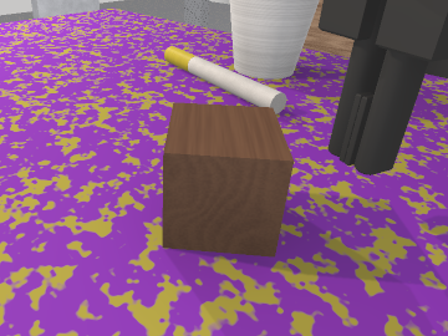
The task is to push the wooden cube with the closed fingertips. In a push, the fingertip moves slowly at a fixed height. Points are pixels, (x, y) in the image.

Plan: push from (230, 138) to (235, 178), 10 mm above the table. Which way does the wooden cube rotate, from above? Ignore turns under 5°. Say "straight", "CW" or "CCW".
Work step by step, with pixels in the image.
In the image, it goes mostly down.
The center of mass is at (220, 174). Projected to the push's height, it's at (218, 196).
The push's line passes right of the center of mass.
Pushing down, right of the center of mass, turns it clockwise.
Answer: CW
